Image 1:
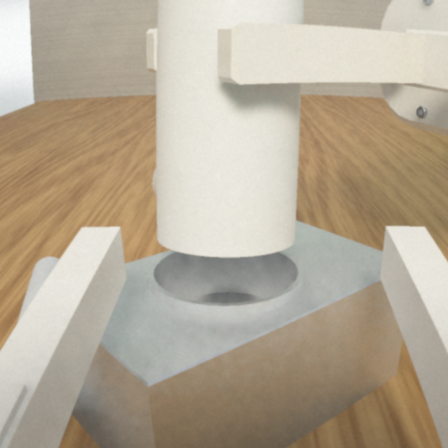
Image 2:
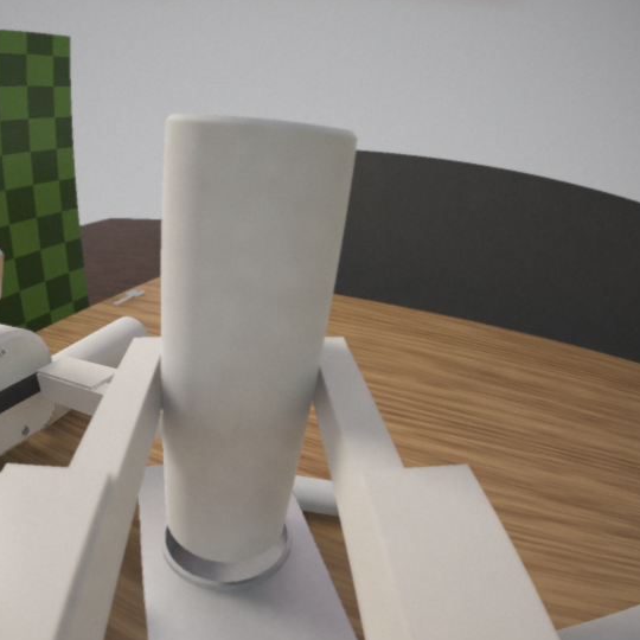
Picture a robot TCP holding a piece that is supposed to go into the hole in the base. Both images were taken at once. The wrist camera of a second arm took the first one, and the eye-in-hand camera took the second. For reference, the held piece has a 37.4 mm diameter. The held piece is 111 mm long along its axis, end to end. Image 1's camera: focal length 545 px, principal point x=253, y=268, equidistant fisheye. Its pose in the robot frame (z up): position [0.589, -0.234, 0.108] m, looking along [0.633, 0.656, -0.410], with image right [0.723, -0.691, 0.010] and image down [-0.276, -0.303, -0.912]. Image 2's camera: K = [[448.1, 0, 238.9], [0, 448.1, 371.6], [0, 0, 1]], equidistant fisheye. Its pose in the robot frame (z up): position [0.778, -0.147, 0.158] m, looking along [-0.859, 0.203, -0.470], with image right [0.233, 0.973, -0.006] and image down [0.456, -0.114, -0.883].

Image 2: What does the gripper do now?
Tilt the piece's upper end 4.7 degrees to the left and 4.2 degrees further from the camera, pivoting on its bottom. Then push it straight in.
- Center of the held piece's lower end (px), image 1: x=226, y=237
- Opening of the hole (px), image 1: x=225, y=269
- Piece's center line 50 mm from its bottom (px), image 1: x=229, y=51
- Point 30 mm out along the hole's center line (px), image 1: x=224, y=164
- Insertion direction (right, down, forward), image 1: [-0.01, 0.91, 0.41]
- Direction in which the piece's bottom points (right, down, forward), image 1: [-0.03, 0.95, 0.31]
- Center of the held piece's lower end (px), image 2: x=225, y=513
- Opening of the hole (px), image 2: x=226, y=532
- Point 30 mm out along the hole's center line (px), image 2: x=223, y=463
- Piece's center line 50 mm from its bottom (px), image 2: x=238, y=381
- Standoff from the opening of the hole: 9.5 mm
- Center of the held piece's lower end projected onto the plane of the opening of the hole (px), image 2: x=226, y=533
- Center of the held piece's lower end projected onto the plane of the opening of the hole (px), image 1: x=226, y=269
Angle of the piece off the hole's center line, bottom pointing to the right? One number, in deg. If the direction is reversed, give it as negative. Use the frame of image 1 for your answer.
-1.2
